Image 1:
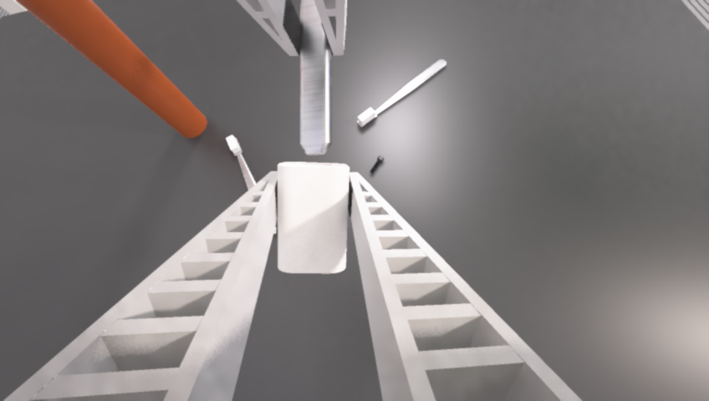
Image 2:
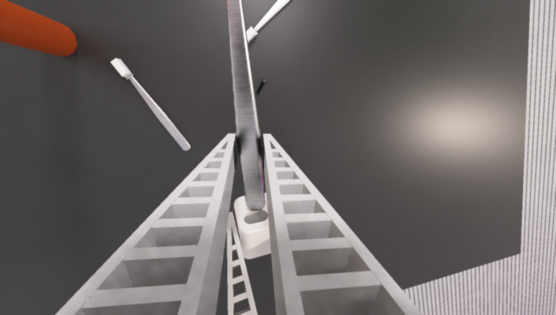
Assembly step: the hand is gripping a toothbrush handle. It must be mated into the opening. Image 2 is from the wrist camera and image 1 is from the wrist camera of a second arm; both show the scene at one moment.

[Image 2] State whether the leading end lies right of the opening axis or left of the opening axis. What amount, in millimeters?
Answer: 0 mm

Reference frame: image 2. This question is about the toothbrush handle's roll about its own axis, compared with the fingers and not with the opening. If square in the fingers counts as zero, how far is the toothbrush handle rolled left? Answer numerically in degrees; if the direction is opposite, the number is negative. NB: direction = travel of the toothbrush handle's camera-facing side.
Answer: +8

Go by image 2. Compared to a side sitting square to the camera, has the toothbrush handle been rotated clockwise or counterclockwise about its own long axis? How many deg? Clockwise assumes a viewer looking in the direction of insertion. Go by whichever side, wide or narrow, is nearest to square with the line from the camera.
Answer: 12 deg clockwise

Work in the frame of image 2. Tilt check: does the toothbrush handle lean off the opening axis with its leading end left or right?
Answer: Right

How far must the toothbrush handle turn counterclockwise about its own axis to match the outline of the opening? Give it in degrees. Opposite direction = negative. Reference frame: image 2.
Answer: +20

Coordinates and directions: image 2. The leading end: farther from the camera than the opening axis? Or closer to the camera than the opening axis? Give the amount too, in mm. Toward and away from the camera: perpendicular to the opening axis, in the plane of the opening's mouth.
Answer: 4 mm farther

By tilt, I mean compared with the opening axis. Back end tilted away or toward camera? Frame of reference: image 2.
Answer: away

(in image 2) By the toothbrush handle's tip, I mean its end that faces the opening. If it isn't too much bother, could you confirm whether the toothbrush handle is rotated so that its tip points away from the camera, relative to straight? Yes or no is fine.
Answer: No
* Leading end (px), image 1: [315, 153]
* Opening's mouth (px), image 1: [312, 164]
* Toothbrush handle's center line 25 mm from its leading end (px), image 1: [315, 95]
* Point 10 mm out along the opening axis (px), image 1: [312, 139]
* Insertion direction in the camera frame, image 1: [-0.04, 0.99, 0.17]
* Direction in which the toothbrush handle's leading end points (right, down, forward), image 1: [0.01, 1.00, -0.04]
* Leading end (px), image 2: [256, 208]
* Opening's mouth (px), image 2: [255, 216]
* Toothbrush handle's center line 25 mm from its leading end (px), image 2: [253, 180]
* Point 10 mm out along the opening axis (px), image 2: [255, 208]
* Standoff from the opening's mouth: 4 mm
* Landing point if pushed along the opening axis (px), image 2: [256, 212]
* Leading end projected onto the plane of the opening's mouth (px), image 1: [315, 163]
